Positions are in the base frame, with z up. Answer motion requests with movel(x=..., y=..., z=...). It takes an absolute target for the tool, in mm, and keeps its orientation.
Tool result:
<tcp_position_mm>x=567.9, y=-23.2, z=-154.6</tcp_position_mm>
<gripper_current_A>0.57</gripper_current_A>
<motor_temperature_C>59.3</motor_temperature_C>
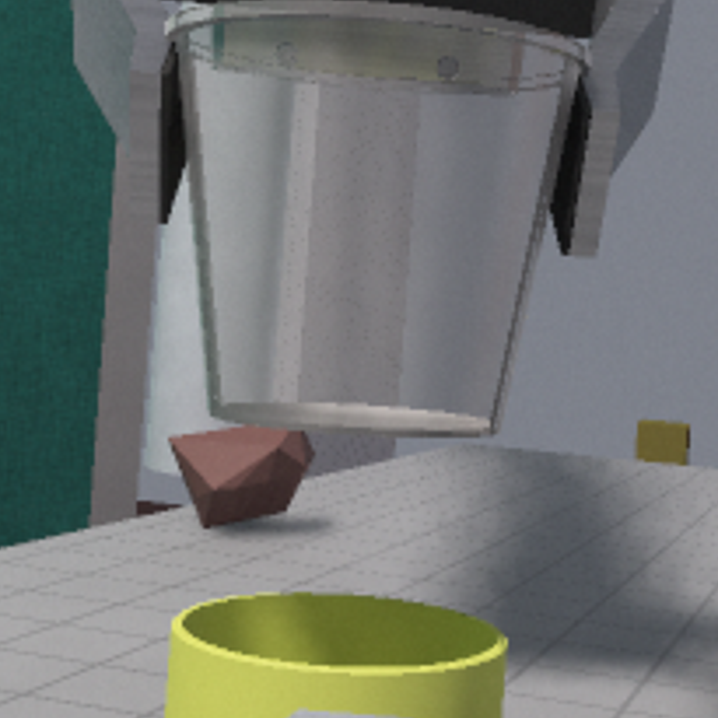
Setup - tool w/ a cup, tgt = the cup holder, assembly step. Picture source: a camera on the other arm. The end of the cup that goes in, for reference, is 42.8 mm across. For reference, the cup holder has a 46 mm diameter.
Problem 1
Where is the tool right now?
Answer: x=567.9, y=-23.2, z=-154.6
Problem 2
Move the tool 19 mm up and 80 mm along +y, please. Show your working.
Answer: Now at x=567.9, y=-23.2, z=-154.6
Move by x=0.0, y=80.0, z=19.0
x: 567.9 + 0.0 = 567.9
y: -23.2 + 80.0 = 56.8
z: -154.6 + 19.0 = -135.6
=> movel(x=567.9, y=56.8, z=-135.6)
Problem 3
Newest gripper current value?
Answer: 0.57 A
